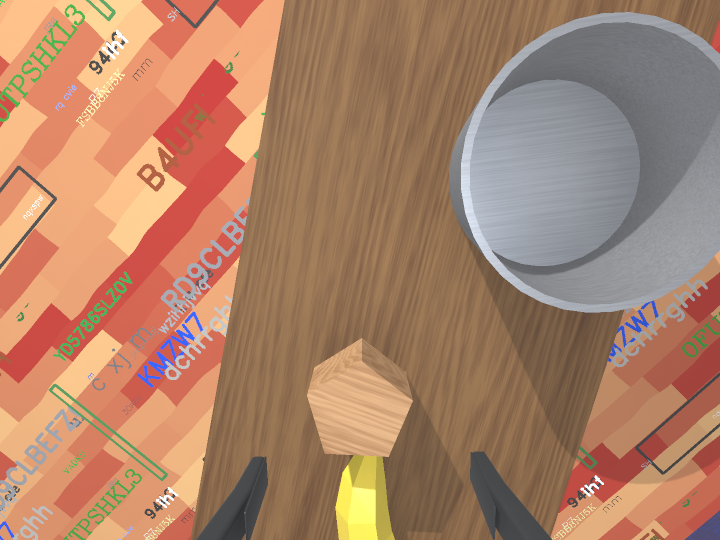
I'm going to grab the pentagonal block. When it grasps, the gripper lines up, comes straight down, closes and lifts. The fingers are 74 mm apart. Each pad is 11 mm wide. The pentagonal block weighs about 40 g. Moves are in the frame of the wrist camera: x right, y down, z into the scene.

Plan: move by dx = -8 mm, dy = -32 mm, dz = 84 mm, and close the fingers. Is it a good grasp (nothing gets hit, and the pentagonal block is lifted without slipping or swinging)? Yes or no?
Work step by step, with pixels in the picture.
Open fingertips: (284, 345) and (419, 342)
Their height above the table: 8 mm
Way in: clear.
The fingers overlap it by 28 mm from their tips.
They meet a corner or a slope.
That's too steep for friction to hold.
Answer: No

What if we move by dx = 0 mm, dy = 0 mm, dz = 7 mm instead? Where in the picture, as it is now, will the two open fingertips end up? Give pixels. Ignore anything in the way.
(271, 462) and (465, 457)

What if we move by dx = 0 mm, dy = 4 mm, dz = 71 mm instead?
(295, 418) and (436, 414)

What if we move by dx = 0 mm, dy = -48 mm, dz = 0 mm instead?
(267, 338) and (470, 333)

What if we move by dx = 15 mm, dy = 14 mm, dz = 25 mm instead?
(315, 476) and (491, 472)

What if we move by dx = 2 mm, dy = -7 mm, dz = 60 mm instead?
(296, 403) and (445, 399)

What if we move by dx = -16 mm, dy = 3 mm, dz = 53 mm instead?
(257, 427) and (411, 423)
